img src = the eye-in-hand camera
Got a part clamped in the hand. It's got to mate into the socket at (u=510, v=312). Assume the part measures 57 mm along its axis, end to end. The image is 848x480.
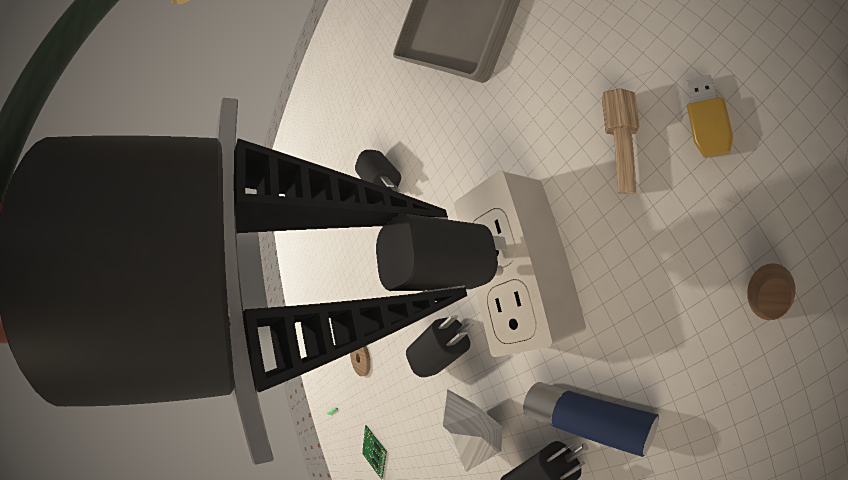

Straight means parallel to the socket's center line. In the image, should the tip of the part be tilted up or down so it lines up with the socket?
up
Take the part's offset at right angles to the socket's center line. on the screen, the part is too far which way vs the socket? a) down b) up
b
